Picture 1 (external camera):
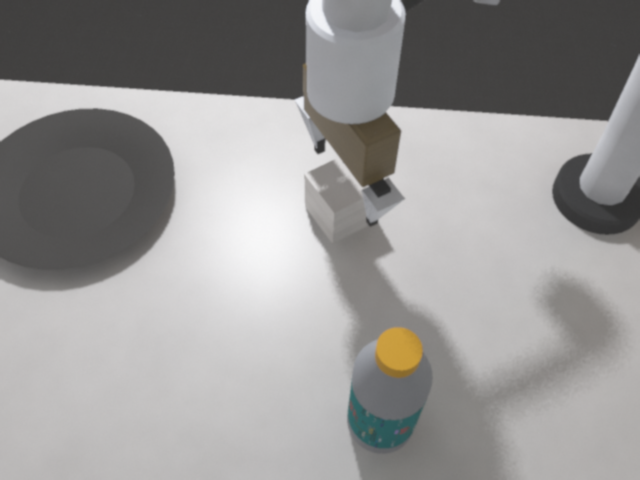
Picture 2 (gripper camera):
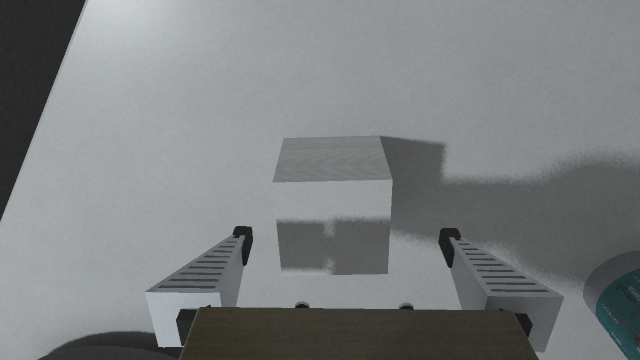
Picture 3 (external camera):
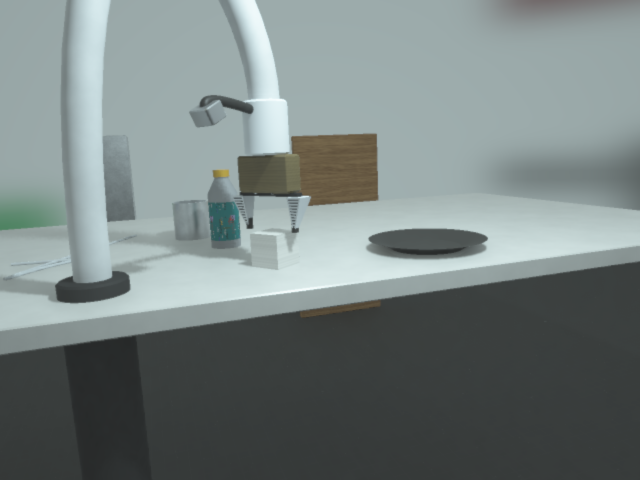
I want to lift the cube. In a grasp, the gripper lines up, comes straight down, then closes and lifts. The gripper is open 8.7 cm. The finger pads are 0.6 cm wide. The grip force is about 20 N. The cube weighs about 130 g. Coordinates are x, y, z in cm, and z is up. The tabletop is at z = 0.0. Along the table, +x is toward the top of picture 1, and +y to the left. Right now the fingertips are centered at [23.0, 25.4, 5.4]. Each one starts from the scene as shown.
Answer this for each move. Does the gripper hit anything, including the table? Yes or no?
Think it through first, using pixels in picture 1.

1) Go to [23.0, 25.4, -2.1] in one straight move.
Path of the gripper's tip: [344, 185] to [342, 230]
Height above the table: 5.4 cm to -2.1 cm
After 5.4 cm, a finger hits the table at [366, 258].
Answer: Yes

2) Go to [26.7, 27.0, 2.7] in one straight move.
Path of the gripper's tip: [344, 185] to [327, 171]
Height above the table: 5.4 cm to 2.7 cm
After 2.8 cm, a finger hits the cube at [355, 201].
Answer: Yes

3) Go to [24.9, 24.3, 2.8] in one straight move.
Path of the gripper's tip: [344, 185] to [354, 186]
Height above the table: 5.4 cm to 2.8 cm
Nothing is in the way.
Answer: No

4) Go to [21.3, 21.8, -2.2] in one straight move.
Path of the gripper's tip: [344, 185] to [377, 244]
Height above the table: 5.4 cm to -2.2 cm
After 3.0 cm, a finger hits the cube at [337, 163].
Answer: Yes
